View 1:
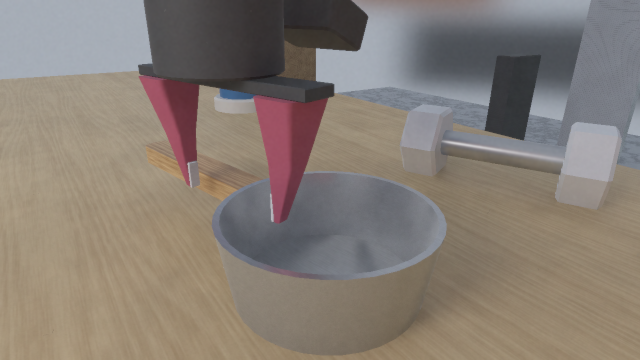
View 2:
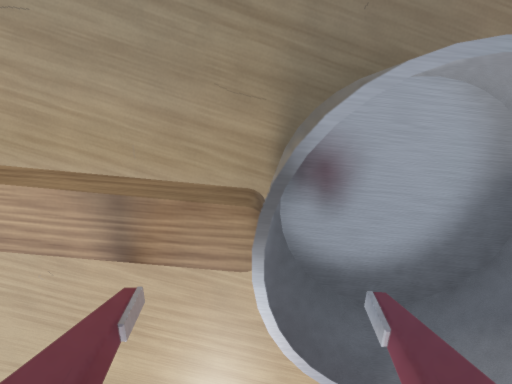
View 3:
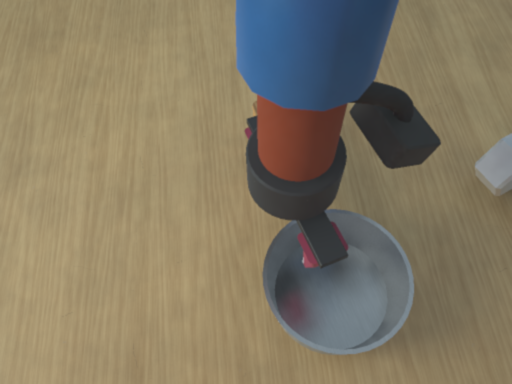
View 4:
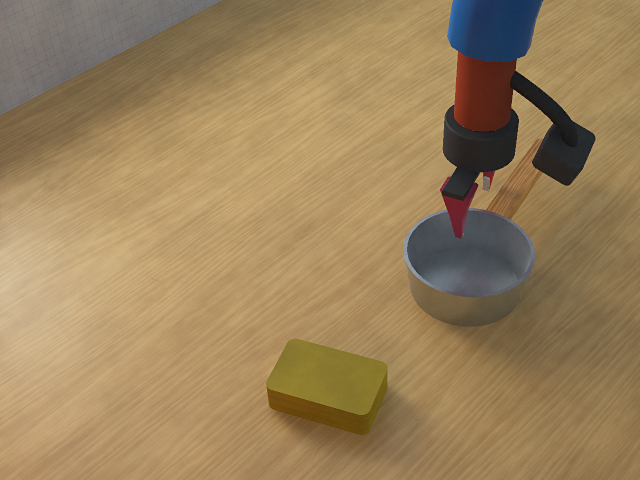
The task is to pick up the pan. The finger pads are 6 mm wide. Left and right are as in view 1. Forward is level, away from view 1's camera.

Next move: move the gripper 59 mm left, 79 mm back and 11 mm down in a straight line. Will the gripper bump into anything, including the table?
Yes.
